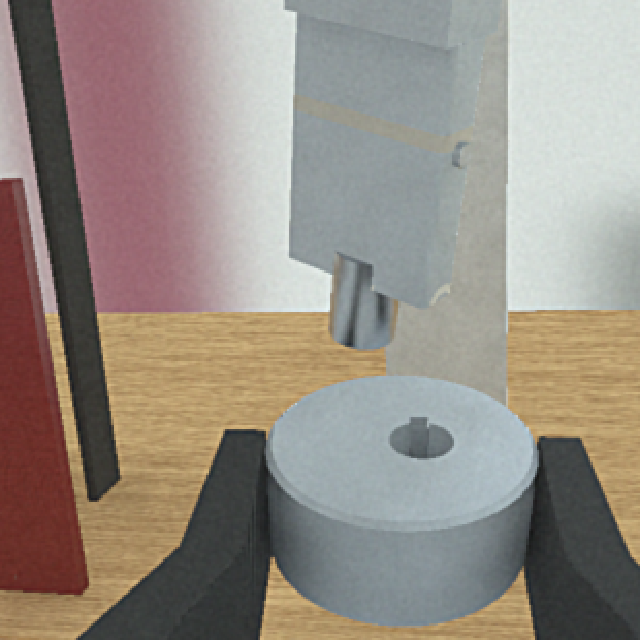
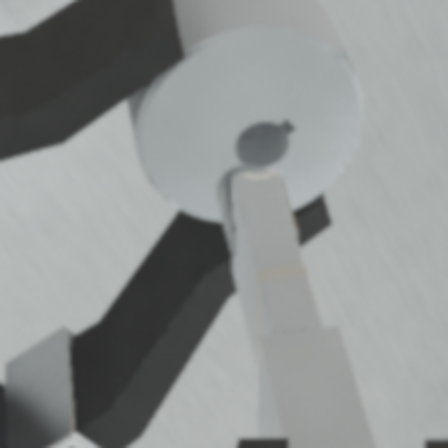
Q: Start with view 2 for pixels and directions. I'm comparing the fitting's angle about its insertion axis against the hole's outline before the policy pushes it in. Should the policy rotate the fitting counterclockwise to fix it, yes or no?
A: Yes.

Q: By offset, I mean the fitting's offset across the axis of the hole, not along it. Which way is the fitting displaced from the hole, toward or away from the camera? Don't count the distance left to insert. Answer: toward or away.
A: toward

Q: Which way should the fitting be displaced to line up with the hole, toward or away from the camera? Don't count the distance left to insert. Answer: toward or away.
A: away

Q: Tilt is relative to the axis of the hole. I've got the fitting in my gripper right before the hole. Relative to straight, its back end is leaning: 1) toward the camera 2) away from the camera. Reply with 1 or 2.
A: 2

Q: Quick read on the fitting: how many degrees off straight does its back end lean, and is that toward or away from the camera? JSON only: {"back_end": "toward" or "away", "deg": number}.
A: {"back_end": "away", "deg": 4}

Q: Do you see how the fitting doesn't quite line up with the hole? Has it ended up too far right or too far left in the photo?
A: It's ended up too far left.

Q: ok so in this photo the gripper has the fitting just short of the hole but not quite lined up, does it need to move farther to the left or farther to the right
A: farther to the right

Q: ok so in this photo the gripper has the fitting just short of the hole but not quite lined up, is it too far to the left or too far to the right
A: too far to the left
